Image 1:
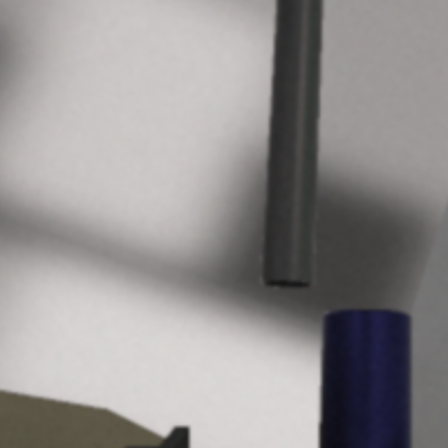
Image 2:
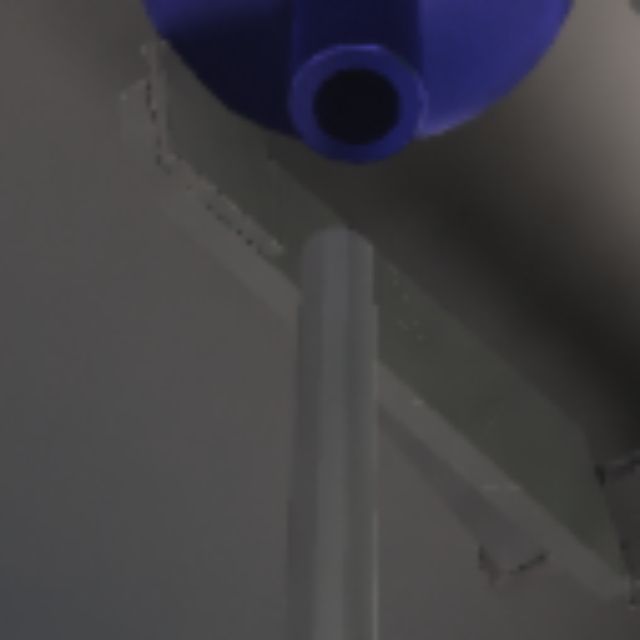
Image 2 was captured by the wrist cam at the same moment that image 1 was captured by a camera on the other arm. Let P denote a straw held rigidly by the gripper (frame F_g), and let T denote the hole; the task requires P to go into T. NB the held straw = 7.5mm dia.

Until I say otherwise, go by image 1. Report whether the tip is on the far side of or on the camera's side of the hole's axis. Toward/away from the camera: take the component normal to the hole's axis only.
Camera's side

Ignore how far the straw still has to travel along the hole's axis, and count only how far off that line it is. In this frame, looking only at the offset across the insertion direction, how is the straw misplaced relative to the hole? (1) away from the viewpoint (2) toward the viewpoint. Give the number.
2

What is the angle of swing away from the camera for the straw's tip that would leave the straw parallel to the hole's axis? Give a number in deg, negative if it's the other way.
0.0

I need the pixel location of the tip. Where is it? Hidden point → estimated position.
(287, 284)

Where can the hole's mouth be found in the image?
(366, 313)

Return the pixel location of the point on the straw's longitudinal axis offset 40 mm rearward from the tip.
(298, 25)

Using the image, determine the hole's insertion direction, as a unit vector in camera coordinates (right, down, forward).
[-0.01, 0.95, -0.31]

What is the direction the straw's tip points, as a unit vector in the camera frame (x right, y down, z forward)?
[-0.01, 0.95, -0.31]

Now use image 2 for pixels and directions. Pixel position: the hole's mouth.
(357, 107)

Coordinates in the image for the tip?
(337, 257)

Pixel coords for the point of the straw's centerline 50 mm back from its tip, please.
(330, 611)

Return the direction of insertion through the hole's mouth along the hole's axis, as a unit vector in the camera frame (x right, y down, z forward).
[0.02, -0.52, 0.85]

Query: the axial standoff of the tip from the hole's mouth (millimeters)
2.5 mm

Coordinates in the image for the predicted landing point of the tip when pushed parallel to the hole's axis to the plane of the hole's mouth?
(337, 244)

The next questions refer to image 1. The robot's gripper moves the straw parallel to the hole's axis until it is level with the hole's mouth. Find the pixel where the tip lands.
(286, 302)

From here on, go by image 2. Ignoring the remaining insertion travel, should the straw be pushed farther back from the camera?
No.

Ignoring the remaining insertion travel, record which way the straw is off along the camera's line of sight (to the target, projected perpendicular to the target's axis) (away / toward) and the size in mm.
Away, 16.5 mm
